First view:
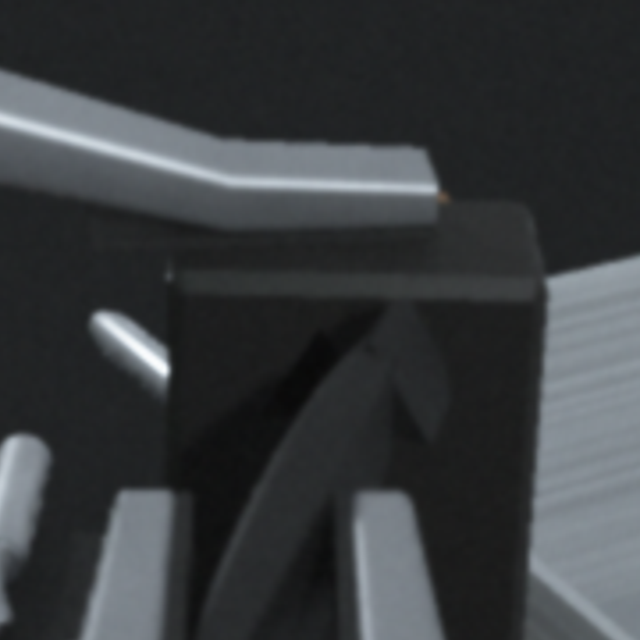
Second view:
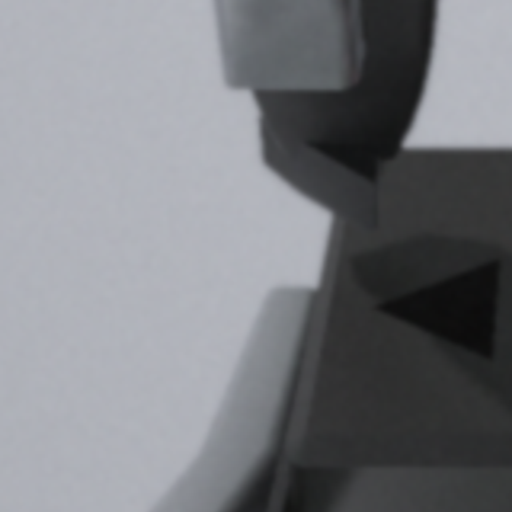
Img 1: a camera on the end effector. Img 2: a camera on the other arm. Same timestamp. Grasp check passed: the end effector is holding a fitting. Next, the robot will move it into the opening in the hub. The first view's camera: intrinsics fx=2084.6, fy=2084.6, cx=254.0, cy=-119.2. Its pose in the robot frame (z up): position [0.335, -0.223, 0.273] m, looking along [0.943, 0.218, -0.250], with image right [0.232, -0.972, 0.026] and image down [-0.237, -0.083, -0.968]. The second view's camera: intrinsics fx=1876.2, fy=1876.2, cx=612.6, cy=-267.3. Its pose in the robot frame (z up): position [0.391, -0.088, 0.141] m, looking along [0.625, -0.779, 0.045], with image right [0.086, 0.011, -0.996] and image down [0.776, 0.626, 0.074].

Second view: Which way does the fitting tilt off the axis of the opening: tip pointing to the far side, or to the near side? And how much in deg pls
Far side, 20°

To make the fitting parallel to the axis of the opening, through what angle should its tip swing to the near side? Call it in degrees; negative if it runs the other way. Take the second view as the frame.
20

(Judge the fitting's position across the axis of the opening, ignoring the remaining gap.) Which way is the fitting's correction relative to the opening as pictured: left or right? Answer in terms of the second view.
Right

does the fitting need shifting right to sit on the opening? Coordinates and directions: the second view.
yes

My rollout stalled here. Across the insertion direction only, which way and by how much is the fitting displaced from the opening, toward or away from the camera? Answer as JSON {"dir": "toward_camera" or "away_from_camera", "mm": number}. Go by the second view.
{"dir": "away_from_camera", "mm": 10.2}

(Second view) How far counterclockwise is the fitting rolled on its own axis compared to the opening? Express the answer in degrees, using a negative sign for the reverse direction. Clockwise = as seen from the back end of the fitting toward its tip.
1

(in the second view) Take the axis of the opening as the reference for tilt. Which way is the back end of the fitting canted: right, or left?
It's canted right.

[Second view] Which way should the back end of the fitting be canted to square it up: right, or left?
It should be canted left.
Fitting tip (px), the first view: [407, 328]
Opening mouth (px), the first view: [318, 388]
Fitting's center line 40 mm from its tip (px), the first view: [273, 593]
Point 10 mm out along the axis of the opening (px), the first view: [320, 443]
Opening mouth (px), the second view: [455, 307]
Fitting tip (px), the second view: [343, 196]
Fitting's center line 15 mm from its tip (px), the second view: [340, 105]
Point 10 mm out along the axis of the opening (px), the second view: [450, 218]
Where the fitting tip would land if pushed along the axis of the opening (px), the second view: [346, 240]
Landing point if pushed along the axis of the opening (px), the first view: [404, 302]
